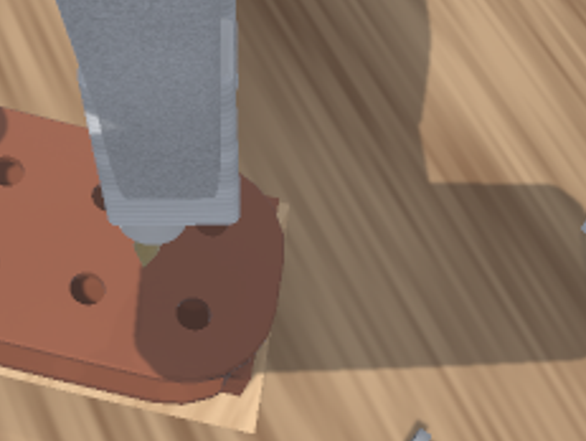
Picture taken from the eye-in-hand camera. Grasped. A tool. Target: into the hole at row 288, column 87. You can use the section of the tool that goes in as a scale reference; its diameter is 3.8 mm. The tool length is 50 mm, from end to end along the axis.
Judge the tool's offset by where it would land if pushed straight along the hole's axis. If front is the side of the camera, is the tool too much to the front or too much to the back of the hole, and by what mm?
Too much to the back, 5.4 mm.
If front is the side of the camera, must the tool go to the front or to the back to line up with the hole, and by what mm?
To the front, 5.4 mm.
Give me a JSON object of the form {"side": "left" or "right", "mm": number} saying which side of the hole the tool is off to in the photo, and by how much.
{"side": "right", "mm": 6.9}
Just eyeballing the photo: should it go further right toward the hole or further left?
It should go further left.
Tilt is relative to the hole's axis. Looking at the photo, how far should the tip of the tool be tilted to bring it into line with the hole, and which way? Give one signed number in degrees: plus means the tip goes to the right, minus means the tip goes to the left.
-5°
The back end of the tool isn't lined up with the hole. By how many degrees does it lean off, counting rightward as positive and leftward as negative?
-5°
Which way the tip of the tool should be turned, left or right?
It should be turned to the left.
